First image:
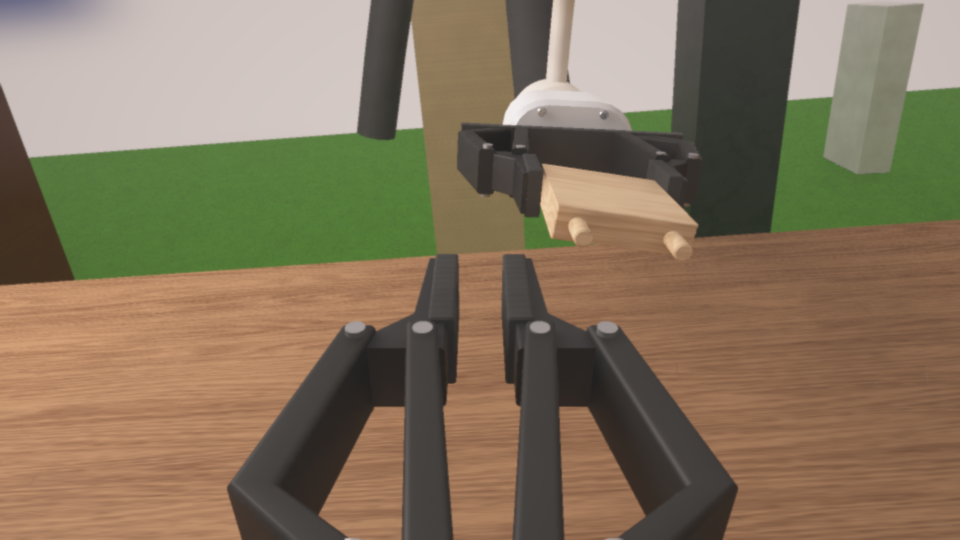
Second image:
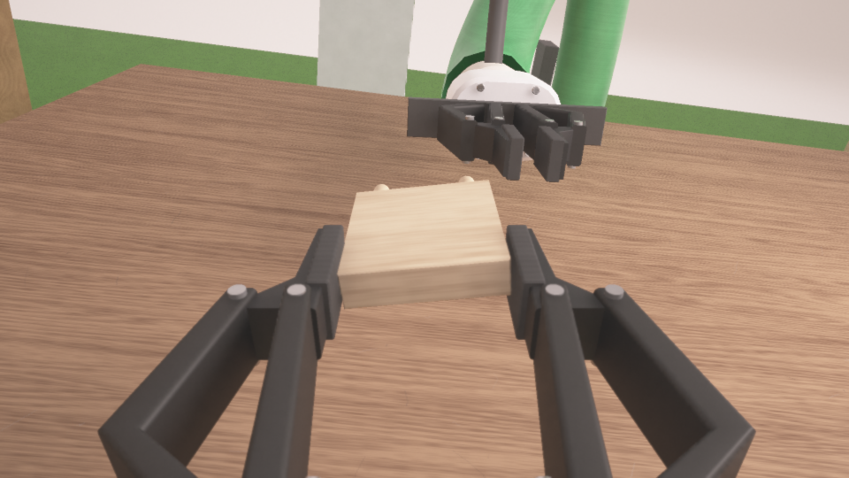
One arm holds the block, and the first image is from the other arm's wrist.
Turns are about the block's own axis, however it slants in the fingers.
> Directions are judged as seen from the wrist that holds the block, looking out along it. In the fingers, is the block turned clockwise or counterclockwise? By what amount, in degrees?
Counterclockwise, 6°
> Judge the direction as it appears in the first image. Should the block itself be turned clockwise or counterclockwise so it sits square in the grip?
Counterclockwise
